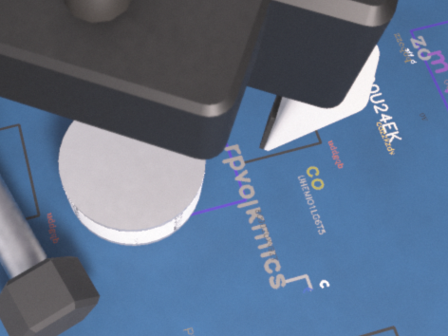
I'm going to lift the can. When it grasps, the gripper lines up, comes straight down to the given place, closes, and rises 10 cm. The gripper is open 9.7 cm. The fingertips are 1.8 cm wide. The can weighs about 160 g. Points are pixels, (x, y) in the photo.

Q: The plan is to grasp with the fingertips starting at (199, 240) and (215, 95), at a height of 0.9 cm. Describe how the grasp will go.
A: It slips out as the fingers close.
